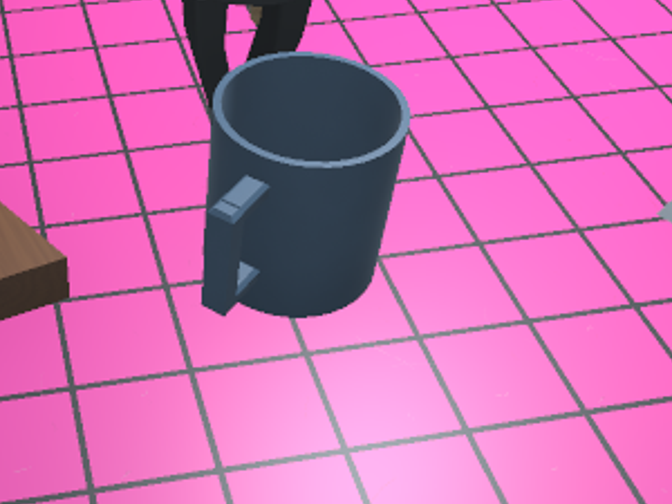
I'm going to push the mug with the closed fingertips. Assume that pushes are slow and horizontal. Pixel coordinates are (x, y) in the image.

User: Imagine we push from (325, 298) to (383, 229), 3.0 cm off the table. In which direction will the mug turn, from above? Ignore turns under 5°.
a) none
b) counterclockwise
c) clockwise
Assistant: b
